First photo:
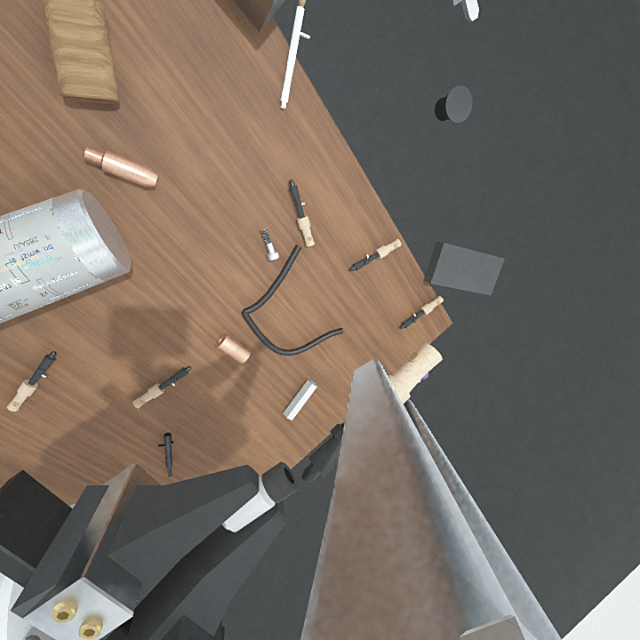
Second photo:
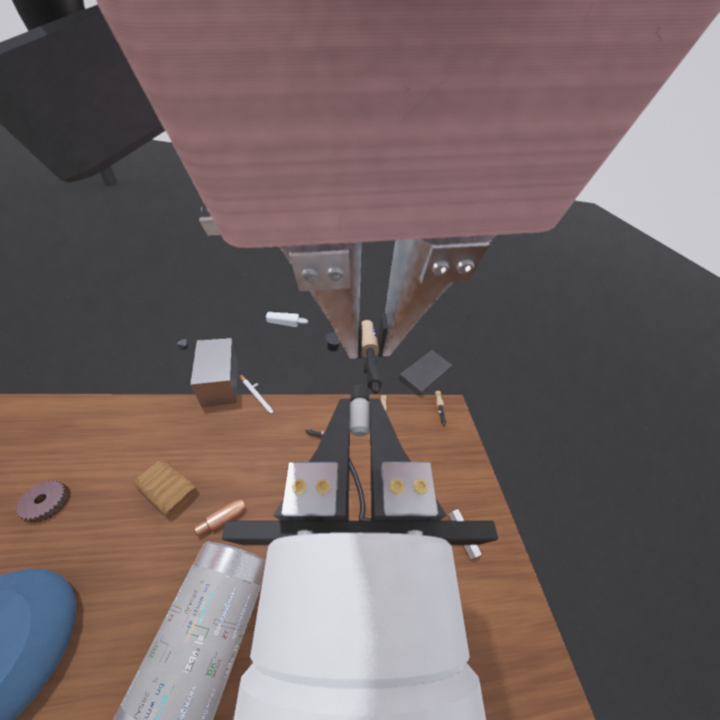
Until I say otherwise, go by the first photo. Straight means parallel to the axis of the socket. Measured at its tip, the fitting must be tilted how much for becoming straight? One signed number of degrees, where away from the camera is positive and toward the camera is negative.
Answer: +7.7°
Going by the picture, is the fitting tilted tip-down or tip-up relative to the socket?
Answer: tip-down
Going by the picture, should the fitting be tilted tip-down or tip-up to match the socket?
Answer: tip-up
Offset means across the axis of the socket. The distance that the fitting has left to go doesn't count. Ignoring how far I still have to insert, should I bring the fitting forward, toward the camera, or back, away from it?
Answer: I should bring it forward.
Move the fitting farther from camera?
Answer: No
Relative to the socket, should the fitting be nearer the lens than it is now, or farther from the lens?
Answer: Nearer
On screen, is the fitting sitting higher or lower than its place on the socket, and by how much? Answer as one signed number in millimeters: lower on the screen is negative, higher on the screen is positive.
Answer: -3.6 mm
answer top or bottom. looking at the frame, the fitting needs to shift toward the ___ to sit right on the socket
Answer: top
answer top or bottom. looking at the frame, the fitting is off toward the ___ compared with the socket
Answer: bottom
